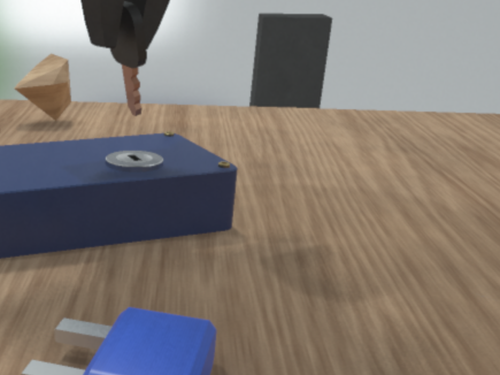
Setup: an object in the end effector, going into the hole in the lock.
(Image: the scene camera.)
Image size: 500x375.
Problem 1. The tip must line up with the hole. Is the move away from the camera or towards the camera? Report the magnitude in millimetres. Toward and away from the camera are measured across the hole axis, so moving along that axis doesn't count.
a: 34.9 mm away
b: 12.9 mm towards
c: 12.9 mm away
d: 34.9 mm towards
b
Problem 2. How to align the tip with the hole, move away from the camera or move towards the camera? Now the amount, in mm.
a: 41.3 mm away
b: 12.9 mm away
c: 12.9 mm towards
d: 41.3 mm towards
c
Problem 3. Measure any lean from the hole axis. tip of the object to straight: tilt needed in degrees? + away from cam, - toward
-9°
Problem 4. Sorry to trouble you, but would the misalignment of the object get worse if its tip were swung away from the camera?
Yes
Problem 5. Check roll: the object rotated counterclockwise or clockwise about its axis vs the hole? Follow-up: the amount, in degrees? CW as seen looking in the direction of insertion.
8° counterclockwise
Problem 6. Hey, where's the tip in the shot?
[136, 114]
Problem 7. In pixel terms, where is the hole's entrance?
[134, 157]
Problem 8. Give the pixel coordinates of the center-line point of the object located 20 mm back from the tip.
[129, 65]
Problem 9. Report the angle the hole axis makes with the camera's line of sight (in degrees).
74
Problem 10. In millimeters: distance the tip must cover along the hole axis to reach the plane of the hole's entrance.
14.4 mm
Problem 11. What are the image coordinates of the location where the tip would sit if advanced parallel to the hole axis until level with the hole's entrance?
[135, 149]
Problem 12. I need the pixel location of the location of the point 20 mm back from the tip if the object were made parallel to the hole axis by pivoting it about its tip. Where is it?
[138, 63]
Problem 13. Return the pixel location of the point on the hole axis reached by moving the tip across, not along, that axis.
[135, 121]
